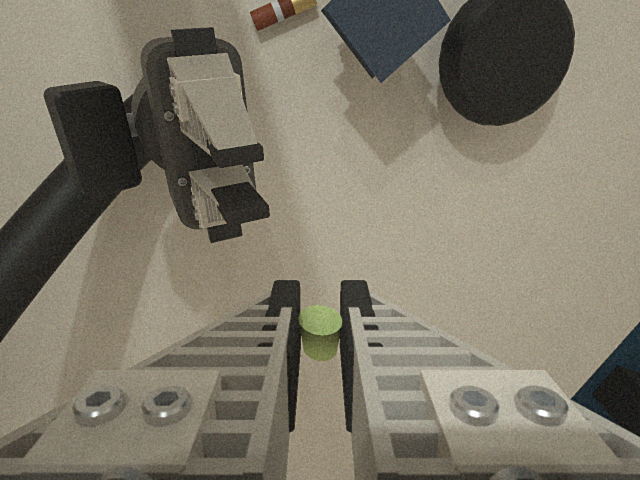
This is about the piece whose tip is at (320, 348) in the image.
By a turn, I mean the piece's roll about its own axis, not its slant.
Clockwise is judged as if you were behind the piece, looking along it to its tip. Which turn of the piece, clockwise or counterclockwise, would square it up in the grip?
Counterclockwise

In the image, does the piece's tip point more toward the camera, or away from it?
Away

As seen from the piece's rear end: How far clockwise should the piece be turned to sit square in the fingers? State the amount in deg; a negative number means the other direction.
-8
